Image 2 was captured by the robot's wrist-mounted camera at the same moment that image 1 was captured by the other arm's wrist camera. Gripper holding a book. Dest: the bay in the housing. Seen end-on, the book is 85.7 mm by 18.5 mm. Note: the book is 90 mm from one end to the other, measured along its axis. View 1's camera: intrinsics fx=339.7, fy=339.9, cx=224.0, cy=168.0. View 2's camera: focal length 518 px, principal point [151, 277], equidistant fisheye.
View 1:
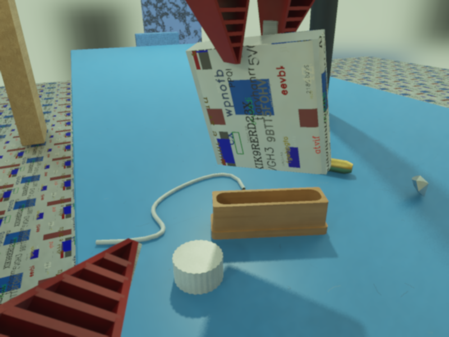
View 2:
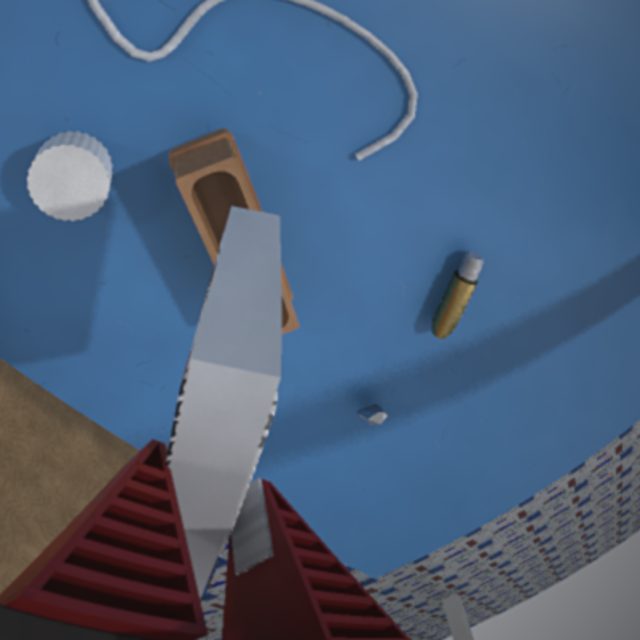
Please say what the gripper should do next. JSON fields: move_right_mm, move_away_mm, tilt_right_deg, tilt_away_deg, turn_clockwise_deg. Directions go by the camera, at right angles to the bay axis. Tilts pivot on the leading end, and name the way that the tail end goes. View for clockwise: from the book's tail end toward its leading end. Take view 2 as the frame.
{"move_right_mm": 10.1, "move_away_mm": -0.4, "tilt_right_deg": 10, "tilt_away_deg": 11, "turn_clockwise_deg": -30}
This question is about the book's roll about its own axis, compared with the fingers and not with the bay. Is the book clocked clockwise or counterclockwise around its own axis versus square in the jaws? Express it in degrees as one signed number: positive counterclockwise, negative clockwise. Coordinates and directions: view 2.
27
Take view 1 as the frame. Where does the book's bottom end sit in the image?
[271, 162]
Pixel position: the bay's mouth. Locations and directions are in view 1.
[268, 196]
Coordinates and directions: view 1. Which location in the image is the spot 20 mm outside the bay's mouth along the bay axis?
[269, 174]
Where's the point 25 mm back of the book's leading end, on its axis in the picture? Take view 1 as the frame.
[266, 133]
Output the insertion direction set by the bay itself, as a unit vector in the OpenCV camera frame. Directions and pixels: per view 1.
[0.01, 0.90, 0.43]
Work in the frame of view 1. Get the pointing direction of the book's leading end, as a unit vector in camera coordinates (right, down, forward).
[0.22, 0.80, 0.56]
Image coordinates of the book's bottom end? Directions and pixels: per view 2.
[232, 319]
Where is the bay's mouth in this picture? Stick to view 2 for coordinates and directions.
[245, 261]
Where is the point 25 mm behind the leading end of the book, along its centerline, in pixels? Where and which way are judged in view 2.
[226, 357]
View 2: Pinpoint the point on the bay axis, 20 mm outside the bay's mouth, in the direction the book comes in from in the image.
[252, 288]
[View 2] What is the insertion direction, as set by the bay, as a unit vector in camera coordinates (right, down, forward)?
[0.00, -0.56, 0.83]
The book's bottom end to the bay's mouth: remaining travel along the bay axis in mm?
35 mm
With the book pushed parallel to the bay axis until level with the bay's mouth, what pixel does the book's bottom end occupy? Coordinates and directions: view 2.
[222, 267]
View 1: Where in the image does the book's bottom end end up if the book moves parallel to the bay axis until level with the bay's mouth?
[269, 202]
